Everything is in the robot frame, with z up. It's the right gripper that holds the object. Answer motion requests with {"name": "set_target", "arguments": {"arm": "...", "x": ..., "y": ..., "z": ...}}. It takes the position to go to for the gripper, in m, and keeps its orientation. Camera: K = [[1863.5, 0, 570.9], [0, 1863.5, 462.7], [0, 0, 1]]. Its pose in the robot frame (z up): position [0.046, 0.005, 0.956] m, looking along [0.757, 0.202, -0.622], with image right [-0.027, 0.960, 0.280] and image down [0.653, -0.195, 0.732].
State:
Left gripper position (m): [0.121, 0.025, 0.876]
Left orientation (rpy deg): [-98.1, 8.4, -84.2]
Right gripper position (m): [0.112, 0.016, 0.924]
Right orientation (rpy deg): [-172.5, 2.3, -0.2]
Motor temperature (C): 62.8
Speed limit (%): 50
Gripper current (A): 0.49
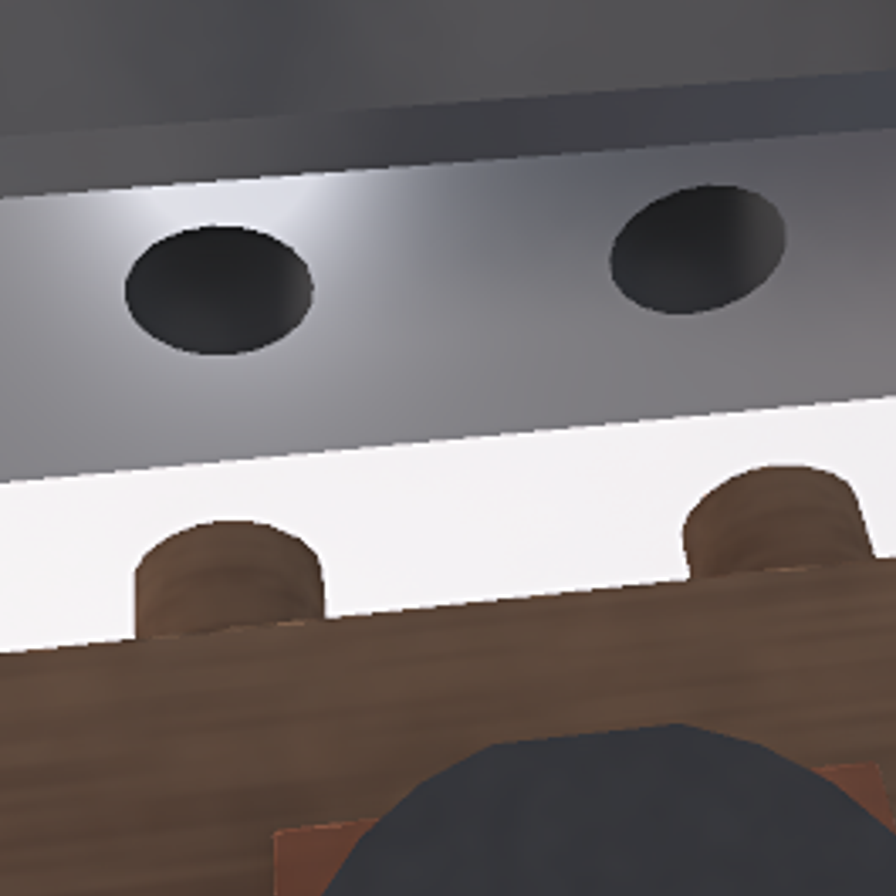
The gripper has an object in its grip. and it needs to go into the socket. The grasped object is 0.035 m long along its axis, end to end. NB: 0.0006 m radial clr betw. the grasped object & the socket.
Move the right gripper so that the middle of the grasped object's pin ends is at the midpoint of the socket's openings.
{"name": "set_target", "arguments": {"arm": "right", "x": 0.112, "y": 0.018, "z": 0.907}}
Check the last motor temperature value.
62.8 C
